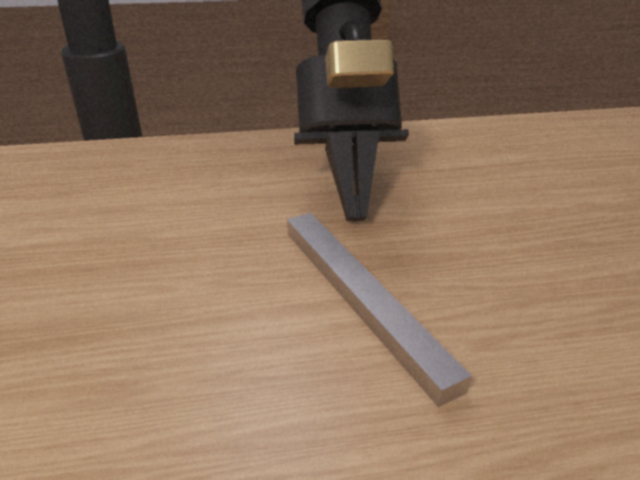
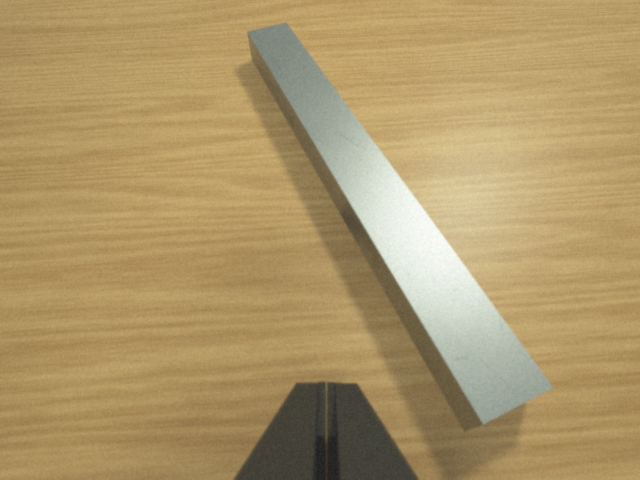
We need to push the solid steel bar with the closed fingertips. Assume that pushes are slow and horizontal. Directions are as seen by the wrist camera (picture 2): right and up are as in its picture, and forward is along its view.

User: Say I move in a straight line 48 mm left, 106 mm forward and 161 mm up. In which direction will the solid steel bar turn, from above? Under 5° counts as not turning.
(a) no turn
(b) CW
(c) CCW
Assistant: a
